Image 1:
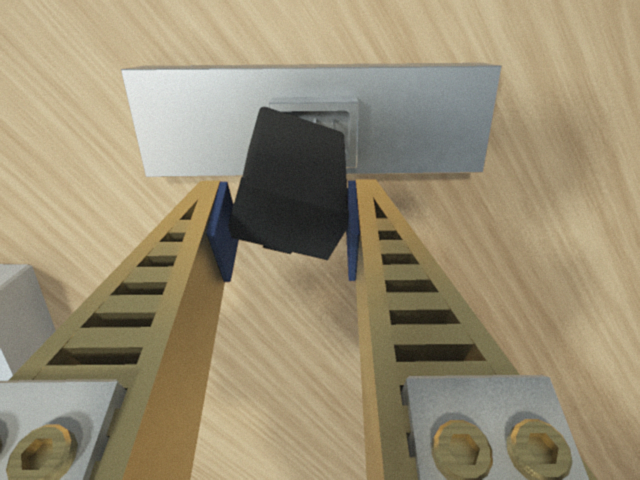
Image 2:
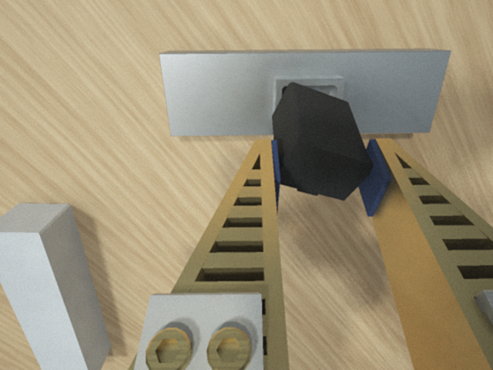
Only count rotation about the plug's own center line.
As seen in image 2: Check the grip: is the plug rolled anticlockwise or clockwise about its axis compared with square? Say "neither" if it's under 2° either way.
clockwise
